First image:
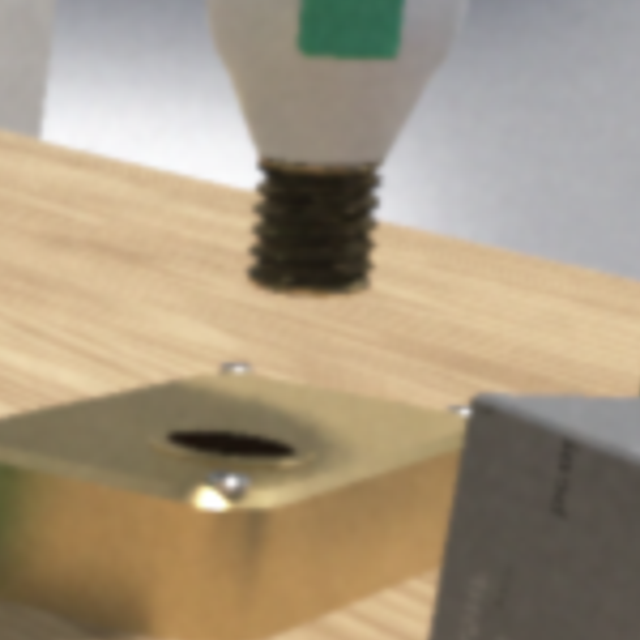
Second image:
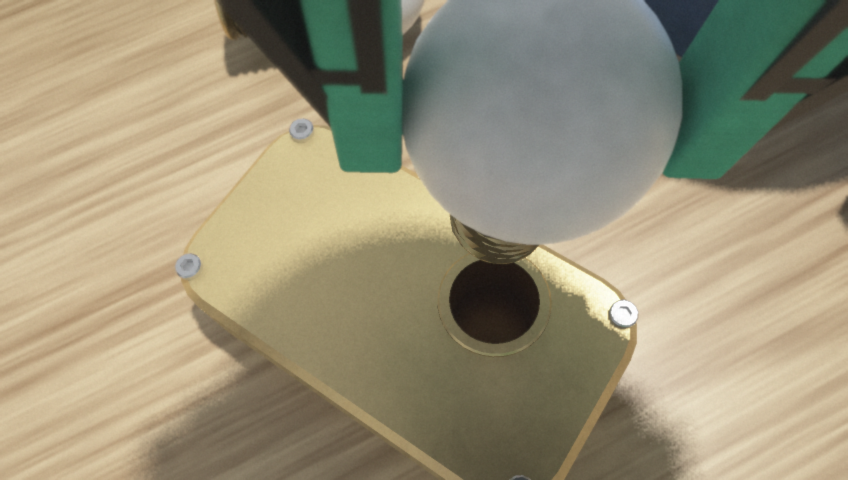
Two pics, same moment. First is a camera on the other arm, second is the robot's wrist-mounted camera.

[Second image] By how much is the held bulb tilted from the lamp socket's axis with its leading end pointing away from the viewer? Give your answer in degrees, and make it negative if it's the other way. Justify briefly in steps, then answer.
If it were straight, the held bulb would be seen about 25° from end-on
It's seen about 22° from end-on
Its top leans 25 - 22 = 3° toward the viewer, so its leading end points away from the viewer
Answer: 3
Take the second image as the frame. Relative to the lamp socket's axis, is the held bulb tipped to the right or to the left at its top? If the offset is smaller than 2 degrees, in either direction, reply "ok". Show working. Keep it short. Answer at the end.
Leading end at (498,219)
50 mm back along its center line: (558,41)
If it were straight, that would be at (522,14)
The difference has a component of 39.6 px to the right
At about 9.91 px/mm, that's 39.6 / 9.91 = 4.0 mm
Its top leans asin(4.0 / 50) = 5° that way, so its leading end points to the left
Answer: Right
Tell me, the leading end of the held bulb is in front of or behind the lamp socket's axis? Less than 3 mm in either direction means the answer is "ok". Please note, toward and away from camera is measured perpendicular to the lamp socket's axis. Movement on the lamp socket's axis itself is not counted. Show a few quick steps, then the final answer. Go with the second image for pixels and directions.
The second image: leading end at (498,219), lamp socket at (494,299)
The first image: leading end at (308,285), lamp socket at (230,444)
Let g be the gap along the axis, d the offset away from the second image's camera, and s the offset to the right in the second image
s ≈ -1.0 mm
In the second image it looks 13.7 mm out along the axis: 0.31 g + 0.95 d + 0.01 s = 13.7
In the first image it looks 21.8 mm out along the axis: 0.98 g - 0.19 s = 21.8
Solving: g = 22.1 mm, d = 7.2 mm
Answer: Behind
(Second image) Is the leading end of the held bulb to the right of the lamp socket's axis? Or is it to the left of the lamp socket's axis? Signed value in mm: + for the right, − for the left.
-1.0
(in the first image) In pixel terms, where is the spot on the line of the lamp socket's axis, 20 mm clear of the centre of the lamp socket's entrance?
(252,295)
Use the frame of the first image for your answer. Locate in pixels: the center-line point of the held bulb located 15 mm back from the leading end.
(319,169)
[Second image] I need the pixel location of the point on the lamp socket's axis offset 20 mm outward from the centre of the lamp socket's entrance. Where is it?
(499,262)
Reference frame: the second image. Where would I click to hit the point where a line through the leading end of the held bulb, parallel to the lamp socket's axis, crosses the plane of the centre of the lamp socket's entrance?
(493,265)
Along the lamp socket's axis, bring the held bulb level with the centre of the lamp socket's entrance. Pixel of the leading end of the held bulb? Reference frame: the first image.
(283,448)
